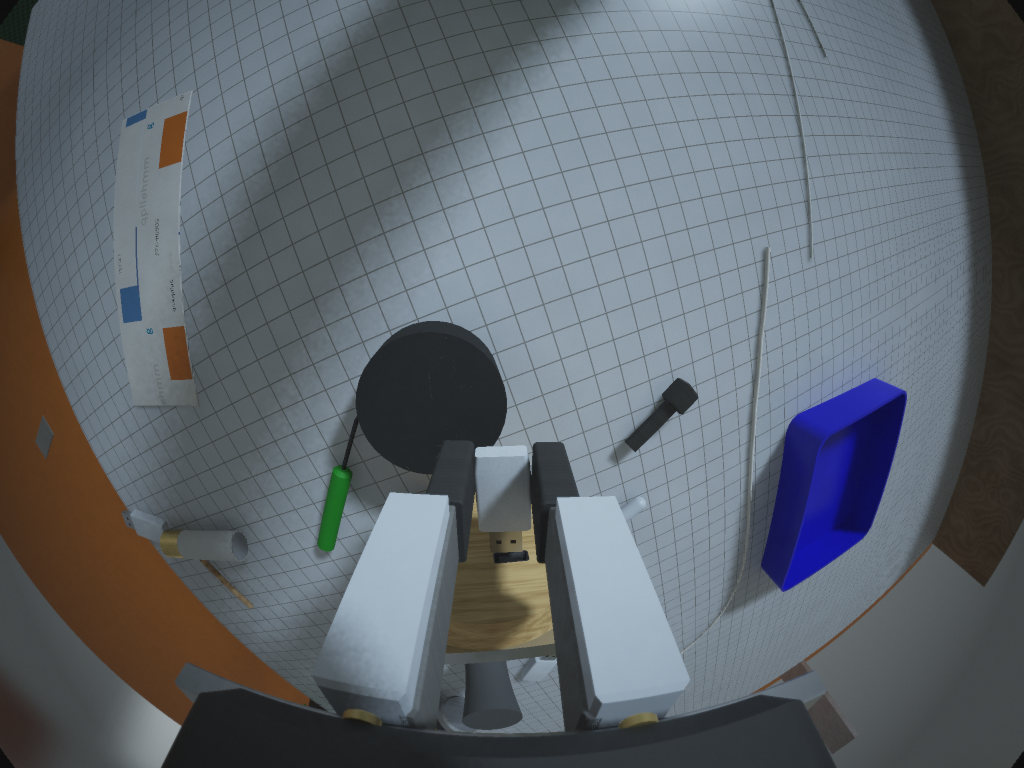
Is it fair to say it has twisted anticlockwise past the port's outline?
No
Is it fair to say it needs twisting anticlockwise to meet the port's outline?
Yes
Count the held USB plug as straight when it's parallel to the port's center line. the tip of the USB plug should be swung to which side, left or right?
left
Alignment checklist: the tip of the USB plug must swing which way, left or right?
left
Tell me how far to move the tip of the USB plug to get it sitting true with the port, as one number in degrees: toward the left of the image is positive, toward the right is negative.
2°
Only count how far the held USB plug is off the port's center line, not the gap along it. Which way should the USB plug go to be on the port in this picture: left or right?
right
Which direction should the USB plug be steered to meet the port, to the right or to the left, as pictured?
It should be steered to the right.
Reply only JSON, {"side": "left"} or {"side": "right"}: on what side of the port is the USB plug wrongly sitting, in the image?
{"side": "left"}
